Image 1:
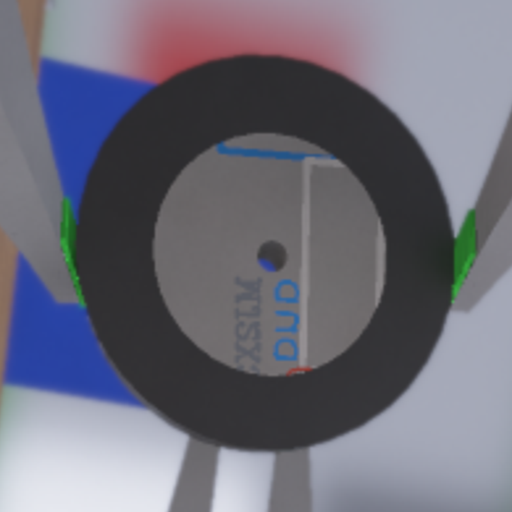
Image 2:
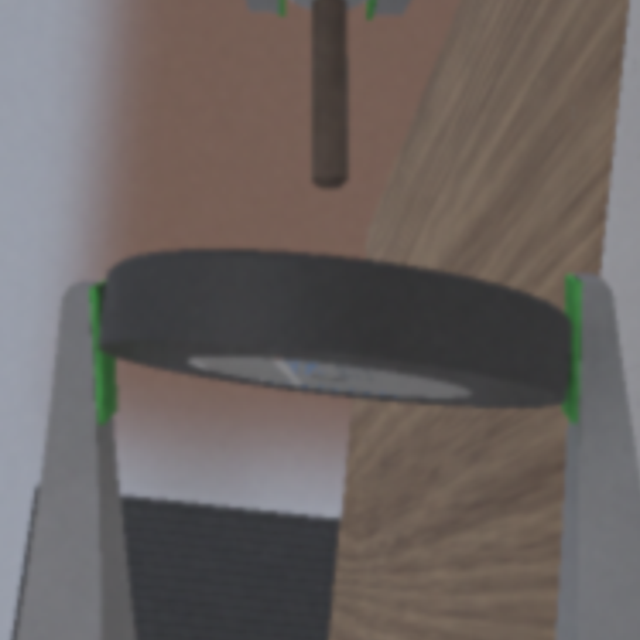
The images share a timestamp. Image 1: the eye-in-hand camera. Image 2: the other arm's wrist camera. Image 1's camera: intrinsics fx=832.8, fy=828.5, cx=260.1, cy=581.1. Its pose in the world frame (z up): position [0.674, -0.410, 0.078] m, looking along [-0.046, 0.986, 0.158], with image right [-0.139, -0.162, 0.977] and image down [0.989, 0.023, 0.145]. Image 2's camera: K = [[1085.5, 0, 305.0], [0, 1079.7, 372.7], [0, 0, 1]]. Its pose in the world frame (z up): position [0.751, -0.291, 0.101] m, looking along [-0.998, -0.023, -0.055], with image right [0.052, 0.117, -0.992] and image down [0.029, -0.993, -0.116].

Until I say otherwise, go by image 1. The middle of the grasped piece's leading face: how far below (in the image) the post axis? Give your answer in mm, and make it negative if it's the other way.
-10.6
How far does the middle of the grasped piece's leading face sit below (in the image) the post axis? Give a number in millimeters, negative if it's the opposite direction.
-10.6
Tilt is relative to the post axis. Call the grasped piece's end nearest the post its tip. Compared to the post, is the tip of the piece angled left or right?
Left.
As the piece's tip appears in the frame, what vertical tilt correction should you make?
Tip tilted down
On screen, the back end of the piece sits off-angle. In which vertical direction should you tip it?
Up
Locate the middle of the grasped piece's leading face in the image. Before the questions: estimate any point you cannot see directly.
[262, 274]
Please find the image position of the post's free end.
[261, 360]
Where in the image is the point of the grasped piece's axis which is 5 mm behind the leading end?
[267, 265]
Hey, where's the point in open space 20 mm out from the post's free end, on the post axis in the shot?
[266, 329]
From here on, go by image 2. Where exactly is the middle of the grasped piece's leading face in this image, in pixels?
[338, 300]
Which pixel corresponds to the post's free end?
[330, 186]
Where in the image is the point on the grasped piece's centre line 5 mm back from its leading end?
[333, 341]
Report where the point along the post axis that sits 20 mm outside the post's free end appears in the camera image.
[330, 366]
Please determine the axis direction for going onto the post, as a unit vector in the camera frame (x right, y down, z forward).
[0.00, -1.00, 0.06]
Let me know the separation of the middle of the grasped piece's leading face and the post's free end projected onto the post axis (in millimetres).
11.4 mm
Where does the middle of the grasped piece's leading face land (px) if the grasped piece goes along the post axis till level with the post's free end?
[338, 206]
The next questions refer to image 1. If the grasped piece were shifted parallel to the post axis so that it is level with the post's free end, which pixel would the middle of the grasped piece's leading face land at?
[259, 296]
